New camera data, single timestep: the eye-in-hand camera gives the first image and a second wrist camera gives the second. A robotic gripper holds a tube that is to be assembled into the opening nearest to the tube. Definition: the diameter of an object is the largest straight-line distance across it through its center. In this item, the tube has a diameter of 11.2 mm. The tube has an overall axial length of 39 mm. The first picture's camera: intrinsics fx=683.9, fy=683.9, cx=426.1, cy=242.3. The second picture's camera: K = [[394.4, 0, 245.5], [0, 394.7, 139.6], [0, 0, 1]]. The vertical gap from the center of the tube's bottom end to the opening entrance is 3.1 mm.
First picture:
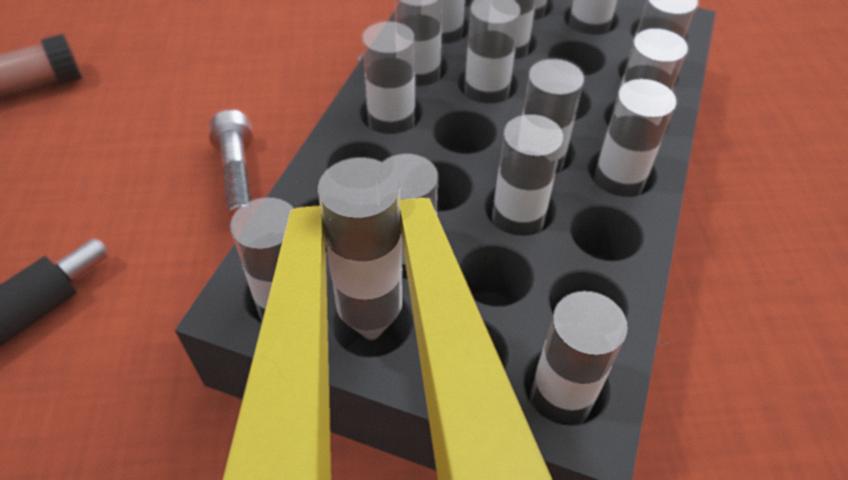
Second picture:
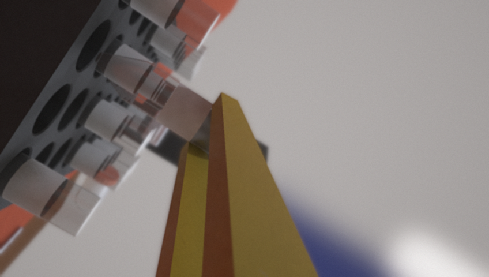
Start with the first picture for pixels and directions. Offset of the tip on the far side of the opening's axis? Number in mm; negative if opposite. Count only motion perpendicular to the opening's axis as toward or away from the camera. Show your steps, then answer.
The first picture: tip at (371, 332), opening at (371, 321)
The second picture: tip at (98, 56), opening at (94, 45)
Let g be the gap along the axis, d the offset away from the first picture's camera, and s the offset to the right in the first picture
s ≈ -0.2 mm
In the first picture it looks -2.1 mm out along the axis: 0.53 g + 0.85 d = -2.1
In the second picture it looks 2.0 mm out along the axis: 0.97 g + 0.23 d + 0.11 s = 2.0
Solving: g = 3.1 mm, d = -4.4 mm
Answer: -4.4
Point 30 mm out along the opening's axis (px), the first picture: (362, 219)
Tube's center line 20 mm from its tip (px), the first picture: (366, 267)
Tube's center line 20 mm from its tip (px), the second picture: (170, 103)
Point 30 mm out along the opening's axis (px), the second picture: (197, 112)
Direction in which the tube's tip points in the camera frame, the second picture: [-0.83, -0.53, -0.18]
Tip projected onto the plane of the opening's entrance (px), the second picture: (86, 49)
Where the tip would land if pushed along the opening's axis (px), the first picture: (372, 341)
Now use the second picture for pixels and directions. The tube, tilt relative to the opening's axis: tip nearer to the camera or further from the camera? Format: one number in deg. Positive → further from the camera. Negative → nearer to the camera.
-1
